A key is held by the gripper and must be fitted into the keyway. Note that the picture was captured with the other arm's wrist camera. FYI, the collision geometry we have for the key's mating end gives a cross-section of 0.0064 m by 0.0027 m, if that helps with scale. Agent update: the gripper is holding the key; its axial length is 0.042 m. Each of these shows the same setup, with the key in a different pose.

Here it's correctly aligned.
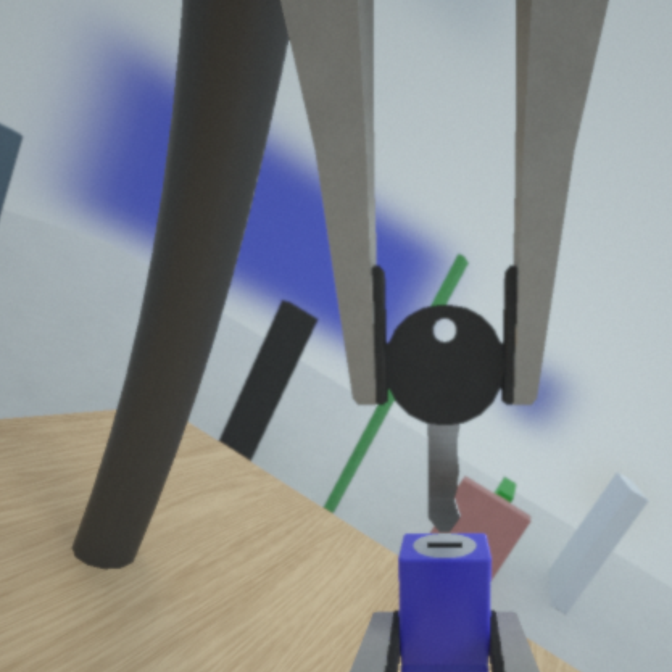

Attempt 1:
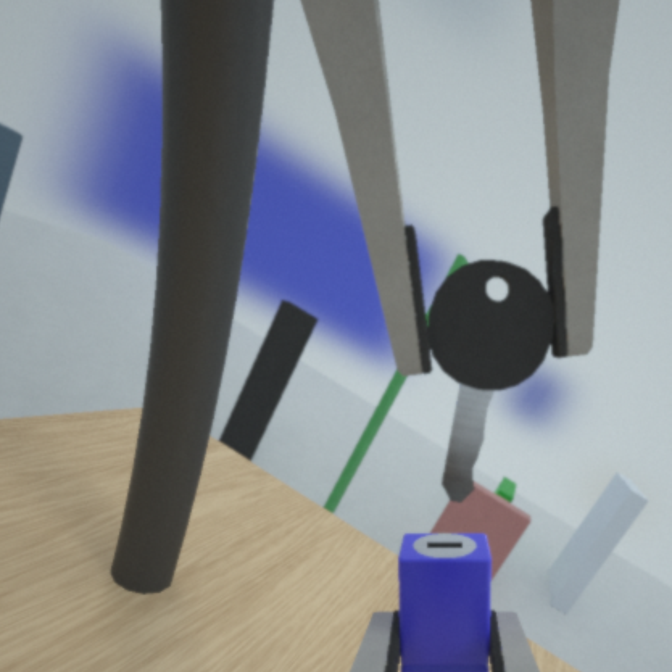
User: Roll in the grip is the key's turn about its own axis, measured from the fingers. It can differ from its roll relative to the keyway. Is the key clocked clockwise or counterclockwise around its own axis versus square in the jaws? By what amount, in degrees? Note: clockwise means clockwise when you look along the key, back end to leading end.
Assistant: 0 degrees
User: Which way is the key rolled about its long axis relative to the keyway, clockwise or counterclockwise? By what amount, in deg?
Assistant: 0 degrees
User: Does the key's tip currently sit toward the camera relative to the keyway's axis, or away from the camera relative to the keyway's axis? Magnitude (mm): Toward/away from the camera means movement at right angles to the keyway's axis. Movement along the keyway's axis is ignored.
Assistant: Toward, 3.0 mm
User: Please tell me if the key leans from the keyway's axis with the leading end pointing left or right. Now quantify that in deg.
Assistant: Left, 10 degrees

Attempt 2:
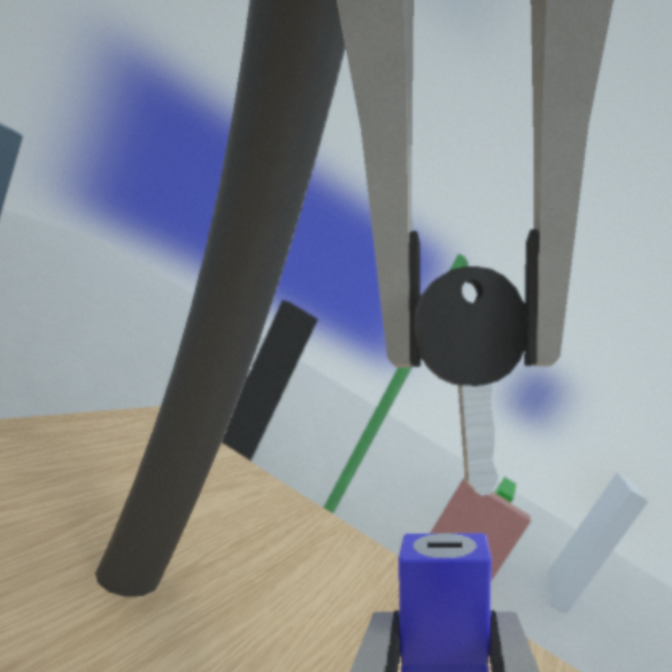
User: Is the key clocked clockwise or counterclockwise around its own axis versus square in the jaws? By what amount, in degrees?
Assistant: Counterclockwise, 19 degrees
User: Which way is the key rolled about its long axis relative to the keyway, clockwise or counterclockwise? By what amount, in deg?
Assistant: Counterclockwise, 18 degrees
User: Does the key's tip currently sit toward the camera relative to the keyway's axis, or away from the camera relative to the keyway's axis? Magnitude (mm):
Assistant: Away, 2.4 mm
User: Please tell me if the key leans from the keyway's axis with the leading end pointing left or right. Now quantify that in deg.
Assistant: Right, 5 degrees

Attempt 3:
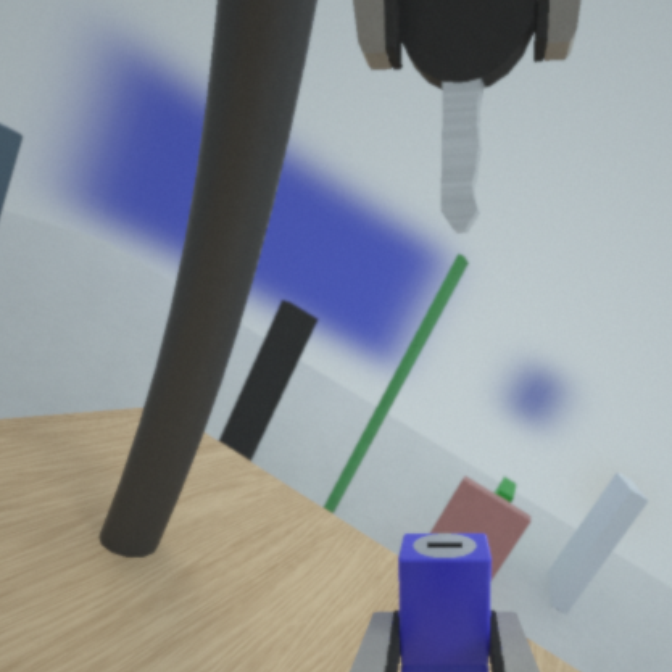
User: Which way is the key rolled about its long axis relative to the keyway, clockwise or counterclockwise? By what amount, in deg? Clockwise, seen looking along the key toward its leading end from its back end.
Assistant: Clockwise, 14 degrees
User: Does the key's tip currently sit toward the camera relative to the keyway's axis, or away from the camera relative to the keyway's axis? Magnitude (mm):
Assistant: Toward, 2.3 mm
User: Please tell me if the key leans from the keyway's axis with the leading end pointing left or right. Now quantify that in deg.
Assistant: Left, 1 degree
